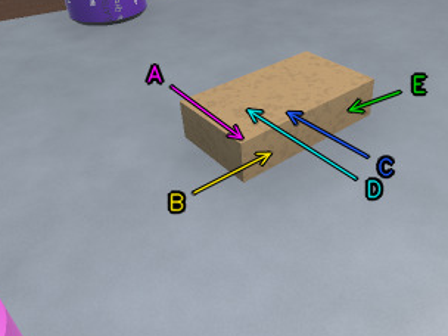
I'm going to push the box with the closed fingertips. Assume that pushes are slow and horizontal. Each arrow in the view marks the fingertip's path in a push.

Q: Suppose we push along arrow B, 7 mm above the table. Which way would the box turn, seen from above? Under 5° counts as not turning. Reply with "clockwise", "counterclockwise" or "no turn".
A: counterclockwise

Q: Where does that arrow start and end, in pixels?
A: From (193, 192) to (269, 153)
